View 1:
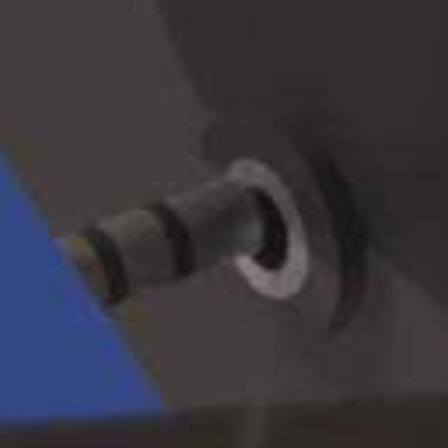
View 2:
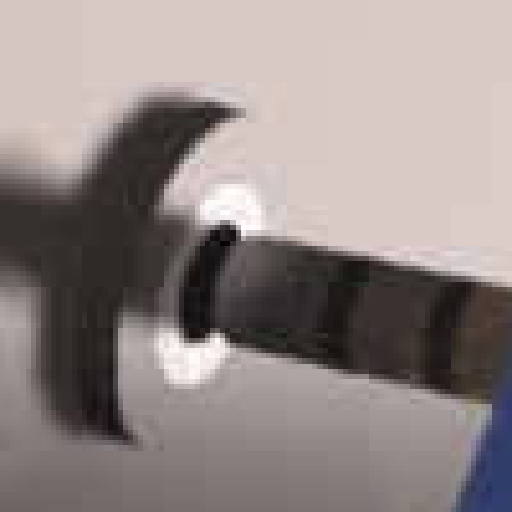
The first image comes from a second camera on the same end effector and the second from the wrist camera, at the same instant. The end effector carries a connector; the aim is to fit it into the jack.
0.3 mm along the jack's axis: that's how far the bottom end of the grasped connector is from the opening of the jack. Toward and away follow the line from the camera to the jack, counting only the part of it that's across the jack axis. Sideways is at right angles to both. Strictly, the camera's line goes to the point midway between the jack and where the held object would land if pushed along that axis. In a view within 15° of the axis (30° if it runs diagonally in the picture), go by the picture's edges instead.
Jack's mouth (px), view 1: [262, 228]
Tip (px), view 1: [249, 211]
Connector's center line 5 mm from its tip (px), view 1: [156, 245]
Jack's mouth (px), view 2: [209, 283]
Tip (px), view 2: [229, 286]
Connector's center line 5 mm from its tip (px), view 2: [371, 317]
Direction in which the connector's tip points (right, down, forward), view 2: [-0.91, -0.09, 0.41]
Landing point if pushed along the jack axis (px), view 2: [222, 284]
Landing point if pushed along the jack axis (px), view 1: [253, 210]
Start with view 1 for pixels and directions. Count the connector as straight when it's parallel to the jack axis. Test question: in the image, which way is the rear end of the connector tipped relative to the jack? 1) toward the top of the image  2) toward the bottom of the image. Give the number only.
2
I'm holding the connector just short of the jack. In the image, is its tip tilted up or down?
Up
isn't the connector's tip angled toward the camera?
yes
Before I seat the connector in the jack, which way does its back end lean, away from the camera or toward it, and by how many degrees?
Away from the camera, by 4 degrees.
